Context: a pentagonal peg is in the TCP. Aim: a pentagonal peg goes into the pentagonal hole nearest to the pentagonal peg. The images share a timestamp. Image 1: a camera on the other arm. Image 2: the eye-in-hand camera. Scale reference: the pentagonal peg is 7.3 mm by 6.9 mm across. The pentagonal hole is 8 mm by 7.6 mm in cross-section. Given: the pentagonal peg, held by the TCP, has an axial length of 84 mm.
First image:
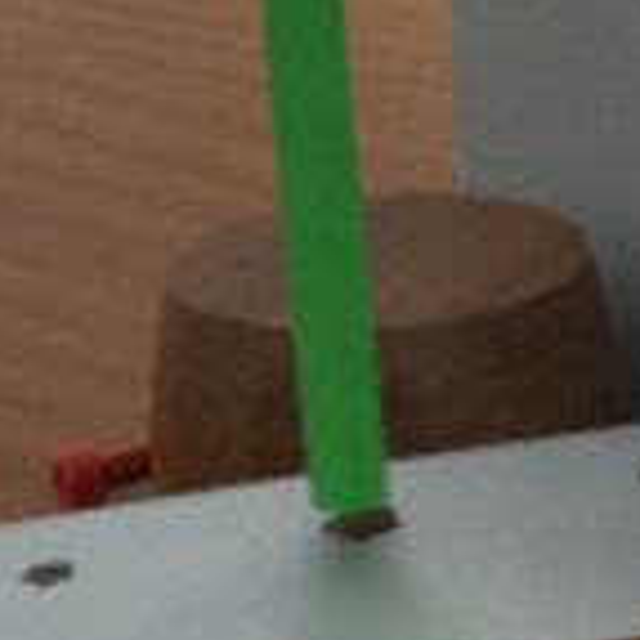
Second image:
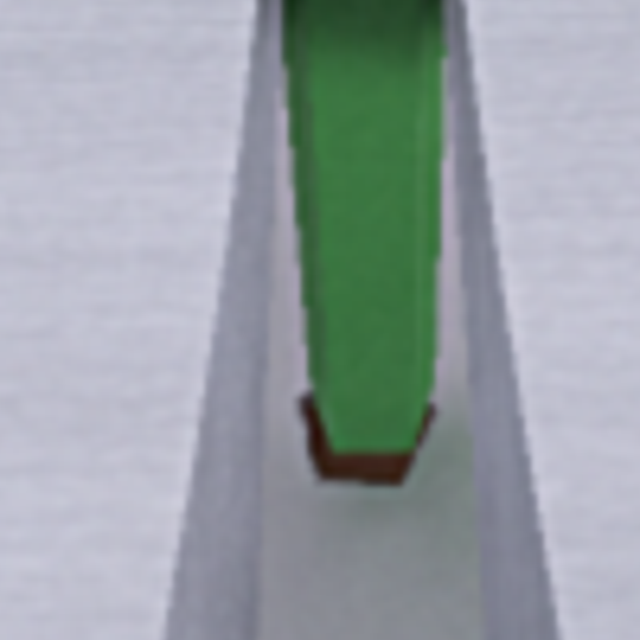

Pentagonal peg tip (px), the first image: (350, 501)
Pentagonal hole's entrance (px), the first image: (363, 521)
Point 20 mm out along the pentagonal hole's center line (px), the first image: (347, 325)
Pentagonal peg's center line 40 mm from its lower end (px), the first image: (310, 86)
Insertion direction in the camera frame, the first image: [0.05, 0.87, 0.50]
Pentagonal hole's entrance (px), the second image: (364, 425)
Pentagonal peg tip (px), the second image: (372, 399)
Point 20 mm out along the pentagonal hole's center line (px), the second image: (327, 309)
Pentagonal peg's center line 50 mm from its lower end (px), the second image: (364, 46)
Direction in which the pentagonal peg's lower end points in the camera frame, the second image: [0.00, 0.43, 0.90]
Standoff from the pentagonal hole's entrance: 2.1 mm
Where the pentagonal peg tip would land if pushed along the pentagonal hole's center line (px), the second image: (375, 410)
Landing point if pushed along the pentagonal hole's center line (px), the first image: (352, 521)

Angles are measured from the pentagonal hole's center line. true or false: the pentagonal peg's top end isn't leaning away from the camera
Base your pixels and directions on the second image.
true

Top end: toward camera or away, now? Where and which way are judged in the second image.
toward

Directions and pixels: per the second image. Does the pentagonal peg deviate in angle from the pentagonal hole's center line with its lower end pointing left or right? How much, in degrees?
Left, 5°

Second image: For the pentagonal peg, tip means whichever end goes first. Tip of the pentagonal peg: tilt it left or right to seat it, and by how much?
Right by 5°

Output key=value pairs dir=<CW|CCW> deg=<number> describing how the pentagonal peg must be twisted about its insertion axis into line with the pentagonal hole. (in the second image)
dir=CW deg=6

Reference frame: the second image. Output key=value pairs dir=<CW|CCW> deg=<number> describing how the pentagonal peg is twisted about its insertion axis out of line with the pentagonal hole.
dir=CCW deg=6

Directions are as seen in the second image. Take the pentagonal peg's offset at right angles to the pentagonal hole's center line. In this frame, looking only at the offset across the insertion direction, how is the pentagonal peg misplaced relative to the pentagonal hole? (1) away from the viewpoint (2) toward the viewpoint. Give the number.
1

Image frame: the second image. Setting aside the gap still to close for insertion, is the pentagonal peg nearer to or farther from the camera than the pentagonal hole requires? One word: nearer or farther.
farther

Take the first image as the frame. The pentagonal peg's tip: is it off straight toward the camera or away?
Toward, by 5°.
